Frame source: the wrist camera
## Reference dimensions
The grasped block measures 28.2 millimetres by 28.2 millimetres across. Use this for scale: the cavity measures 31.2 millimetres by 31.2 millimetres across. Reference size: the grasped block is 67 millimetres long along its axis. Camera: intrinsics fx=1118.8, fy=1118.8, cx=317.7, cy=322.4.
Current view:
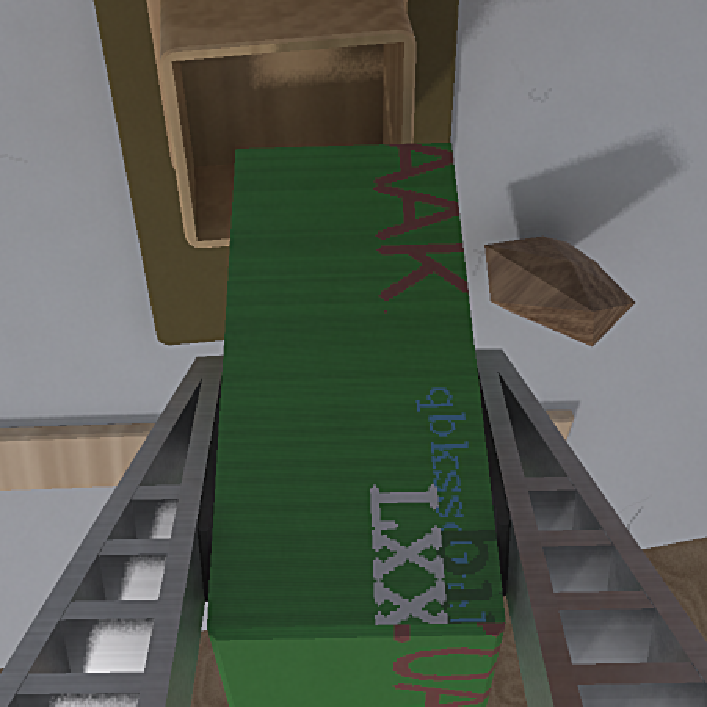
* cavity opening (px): x=294, y=148
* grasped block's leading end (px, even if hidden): x=345, y=215
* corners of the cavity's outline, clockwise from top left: x=171, y=61, x=404, y=42, x=400, y=223, x=197, y=241
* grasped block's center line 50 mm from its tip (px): x=353, y=537
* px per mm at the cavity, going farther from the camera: 5.8
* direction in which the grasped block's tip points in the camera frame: [0.00, -0.79, 0.62]
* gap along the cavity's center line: 9 mm
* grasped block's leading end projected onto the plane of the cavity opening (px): x=337, y=176
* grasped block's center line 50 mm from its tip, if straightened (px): x=399, y=501

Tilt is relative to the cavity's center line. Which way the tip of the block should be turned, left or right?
It should be turned to the left.

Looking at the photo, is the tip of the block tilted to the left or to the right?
To the right.

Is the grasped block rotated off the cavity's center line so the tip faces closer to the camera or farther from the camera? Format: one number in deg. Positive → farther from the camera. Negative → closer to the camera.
-7

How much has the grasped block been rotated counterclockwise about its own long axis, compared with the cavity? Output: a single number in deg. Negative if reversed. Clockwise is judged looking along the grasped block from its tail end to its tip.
1

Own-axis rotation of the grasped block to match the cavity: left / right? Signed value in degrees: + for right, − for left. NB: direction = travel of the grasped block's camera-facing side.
1

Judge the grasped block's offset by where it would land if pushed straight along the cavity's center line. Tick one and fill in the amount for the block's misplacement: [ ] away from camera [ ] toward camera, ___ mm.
Away from camera, 6 mm

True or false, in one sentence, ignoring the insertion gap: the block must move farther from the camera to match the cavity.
False, it must not move farther from the camera.

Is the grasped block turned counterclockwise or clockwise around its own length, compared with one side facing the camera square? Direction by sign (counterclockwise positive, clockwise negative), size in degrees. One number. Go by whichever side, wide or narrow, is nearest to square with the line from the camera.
0

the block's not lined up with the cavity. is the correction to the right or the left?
to the left
